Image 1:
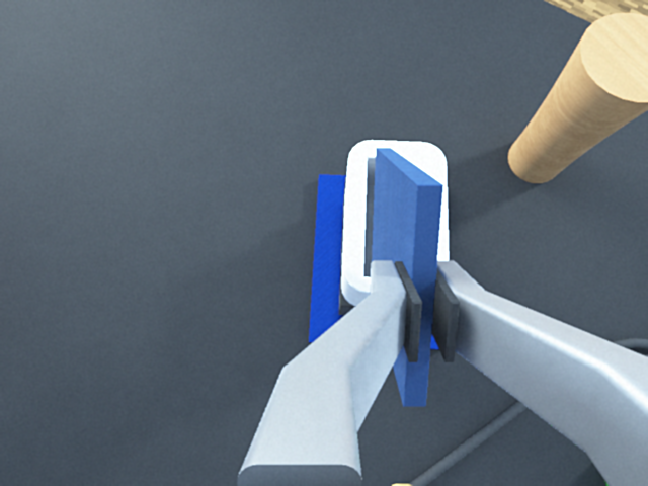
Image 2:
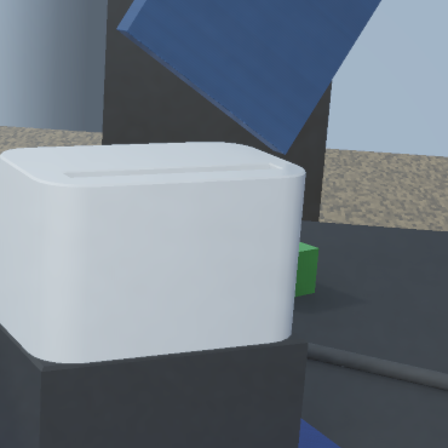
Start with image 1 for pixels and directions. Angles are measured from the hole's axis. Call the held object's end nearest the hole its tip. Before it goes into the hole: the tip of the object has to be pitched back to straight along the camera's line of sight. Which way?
Toward the lens

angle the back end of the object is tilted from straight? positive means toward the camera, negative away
+32°

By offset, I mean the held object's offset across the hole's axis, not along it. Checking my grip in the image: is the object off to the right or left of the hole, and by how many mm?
Right, 3.7 mm

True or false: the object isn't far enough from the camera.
True

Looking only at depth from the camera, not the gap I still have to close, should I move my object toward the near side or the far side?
Toward the far side.

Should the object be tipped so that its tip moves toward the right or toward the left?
Its tip should move toward the right.

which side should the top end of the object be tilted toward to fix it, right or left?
left

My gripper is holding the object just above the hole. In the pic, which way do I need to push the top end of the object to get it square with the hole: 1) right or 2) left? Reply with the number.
2

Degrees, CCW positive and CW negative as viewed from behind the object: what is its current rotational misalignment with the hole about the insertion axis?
3°

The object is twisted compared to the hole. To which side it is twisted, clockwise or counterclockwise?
Counterclockwise

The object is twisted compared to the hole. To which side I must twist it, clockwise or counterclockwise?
Clockwise
